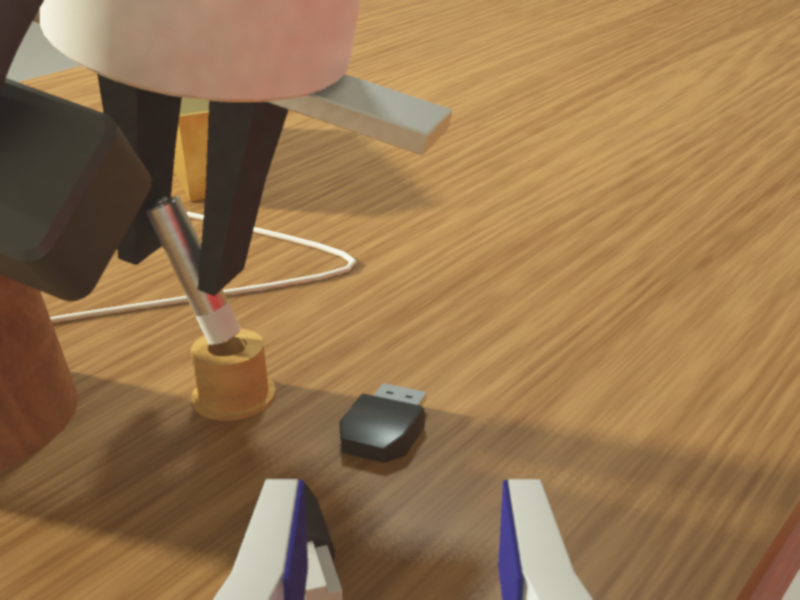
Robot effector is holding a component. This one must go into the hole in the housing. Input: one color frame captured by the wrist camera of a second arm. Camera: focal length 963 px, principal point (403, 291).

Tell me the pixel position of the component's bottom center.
(225, 336)

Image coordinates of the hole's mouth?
(227, 346)

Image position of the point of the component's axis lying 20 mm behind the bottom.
(197, 277)

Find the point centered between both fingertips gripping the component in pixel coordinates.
(181, 266)

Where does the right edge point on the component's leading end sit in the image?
(240, 329)

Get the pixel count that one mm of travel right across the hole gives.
3.4

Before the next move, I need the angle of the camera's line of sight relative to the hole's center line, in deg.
60

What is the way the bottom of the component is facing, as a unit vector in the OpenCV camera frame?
[0.35, 0.88, 0.31]

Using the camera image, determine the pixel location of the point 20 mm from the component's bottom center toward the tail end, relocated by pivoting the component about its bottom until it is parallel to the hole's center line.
(217, 277)

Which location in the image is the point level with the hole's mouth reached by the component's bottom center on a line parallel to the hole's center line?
(226, 344)

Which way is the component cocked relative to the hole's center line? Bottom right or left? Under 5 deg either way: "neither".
Right

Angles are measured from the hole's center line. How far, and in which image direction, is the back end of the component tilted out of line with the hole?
16° to the left

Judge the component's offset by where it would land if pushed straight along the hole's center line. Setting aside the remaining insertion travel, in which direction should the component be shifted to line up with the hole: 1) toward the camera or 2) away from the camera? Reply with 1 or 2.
1

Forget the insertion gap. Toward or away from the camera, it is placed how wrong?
Too far away from the camera

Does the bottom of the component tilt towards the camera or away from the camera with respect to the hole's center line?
Towards

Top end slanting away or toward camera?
away

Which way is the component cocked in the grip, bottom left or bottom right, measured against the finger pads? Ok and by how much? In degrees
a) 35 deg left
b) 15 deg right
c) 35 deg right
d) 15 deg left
c
